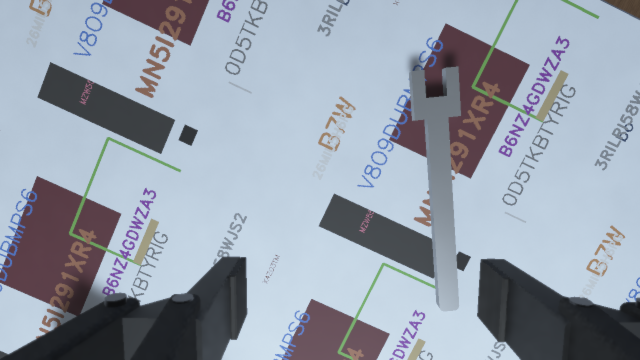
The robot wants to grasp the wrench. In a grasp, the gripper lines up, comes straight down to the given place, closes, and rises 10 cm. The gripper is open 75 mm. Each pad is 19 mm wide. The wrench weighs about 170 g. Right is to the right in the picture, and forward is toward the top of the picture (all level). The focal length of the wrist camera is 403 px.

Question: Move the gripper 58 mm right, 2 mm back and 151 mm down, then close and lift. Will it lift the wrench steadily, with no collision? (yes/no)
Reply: yes
